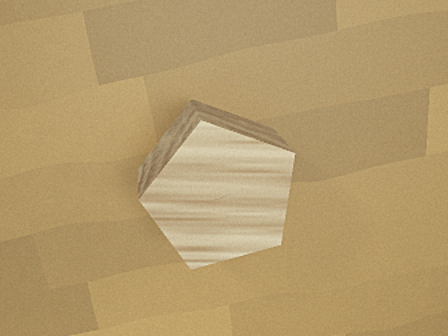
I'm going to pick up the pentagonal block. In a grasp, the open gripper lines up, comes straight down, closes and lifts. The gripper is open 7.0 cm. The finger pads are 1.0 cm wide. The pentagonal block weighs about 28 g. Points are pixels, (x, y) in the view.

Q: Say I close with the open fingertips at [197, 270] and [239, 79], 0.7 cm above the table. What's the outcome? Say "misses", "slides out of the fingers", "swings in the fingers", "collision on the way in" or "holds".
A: holds
